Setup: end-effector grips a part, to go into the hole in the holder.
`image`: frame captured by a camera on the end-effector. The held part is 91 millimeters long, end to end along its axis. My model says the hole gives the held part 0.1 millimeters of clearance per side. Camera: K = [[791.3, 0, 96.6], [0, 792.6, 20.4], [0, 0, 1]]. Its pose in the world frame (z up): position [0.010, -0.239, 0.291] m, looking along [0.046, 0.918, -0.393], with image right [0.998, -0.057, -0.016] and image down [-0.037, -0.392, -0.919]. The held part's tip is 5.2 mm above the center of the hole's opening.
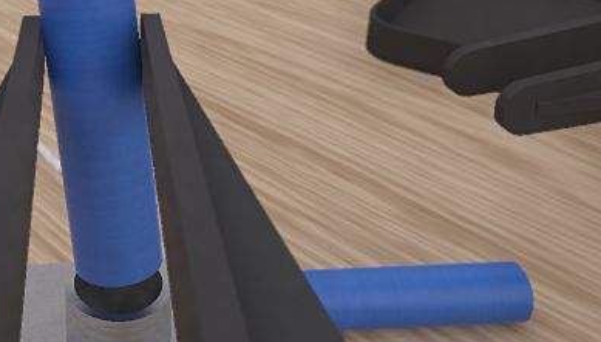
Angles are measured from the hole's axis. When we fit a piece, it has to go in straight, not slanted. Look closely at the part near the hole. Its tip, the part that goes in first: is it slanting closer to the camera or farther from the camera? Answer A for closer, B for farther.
A
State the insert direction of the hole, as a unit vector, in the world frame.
[0.00, 0.00, -1.00]
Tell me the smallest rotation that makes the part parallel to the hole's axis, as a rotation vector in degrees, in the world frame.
[8, 5, 0]
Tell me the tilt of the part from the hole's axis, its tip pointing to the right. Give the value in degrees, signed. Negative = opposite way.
6
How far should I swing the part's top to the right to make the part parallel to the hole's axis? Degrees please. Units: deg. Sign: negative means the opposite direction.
6
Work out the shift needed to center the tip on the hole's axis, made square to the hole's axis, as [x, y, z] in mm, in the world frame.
[-0.1, 0.0, 0.0]
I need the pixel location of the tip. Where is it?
(118,260)
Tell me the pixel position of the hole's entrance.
(118,281)
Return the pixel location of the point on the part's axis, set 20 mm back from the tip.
(107,167)
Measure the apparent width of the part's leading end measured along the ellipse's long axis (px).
88
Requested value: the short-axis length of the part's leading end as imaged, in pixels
49
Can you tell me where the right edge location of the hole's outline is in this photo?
(162,281)
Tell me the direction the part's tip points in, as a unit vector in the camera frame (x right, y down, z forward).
[0.12, 0.96, 0.26]
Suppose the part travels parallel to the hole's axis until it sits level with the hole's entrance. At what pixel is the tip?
(118,281)
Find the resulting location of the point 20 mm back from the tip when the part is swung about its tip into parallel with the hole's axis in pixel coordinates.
(118,174)
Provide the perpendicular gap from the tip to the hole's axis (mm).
0.1
